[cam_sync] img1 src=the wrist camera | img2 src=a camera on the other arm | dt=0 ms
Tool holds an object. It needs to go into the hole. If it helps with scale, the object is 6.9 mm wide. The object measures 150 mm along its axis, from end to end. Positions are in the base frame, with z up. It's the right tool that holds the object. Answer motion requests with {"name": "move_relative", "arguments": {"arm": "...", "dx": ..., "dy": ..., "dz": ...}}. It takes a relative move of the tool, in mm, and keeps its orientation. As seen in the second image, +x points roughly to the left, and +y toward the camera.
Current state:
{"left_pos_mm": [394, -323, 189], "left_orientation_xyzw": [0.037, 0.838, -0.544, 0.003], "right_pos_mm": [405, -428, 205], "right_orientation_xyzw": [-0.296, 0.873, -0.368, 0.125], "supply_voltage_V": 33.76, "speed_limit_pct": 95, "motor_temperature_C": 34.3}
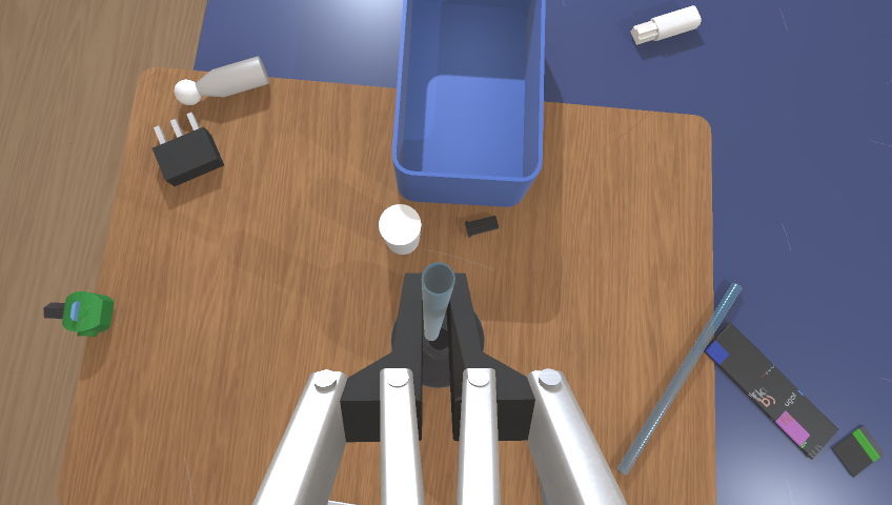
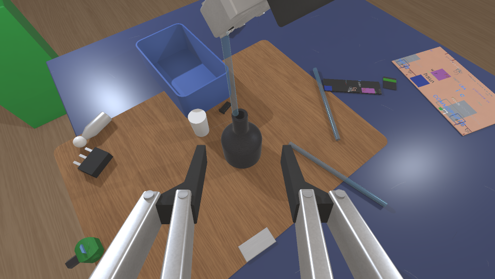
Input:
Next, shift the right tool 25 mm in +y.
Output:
{"name": "move_relative", "arguments": {"arm": "right", "dx": 0, "dy": 25, "dz": 0}}
